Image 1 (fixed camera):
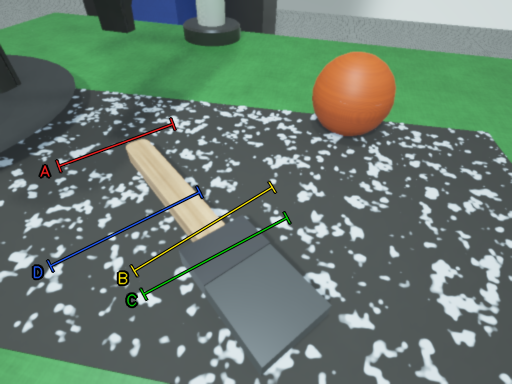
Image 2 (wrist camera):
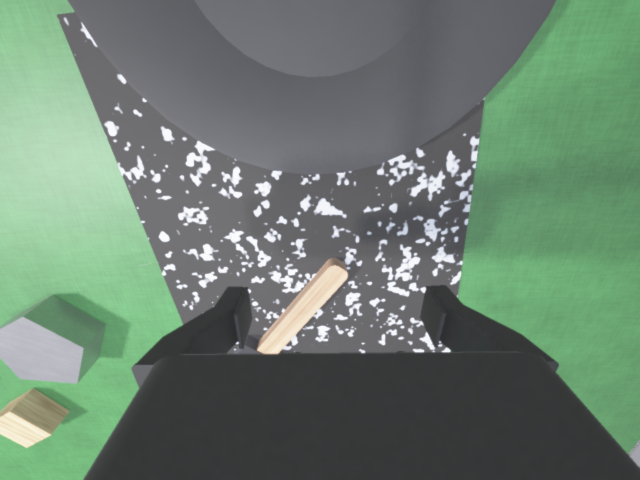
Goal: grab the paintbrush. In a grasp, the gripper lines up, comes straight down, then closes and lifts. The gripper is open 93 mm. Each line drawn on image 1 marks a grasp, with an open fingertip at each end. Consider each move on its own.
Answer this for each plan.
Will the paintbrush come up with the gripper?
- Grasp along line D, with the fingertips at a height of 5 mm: Yes
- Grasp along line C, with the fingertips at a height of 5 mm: Yes
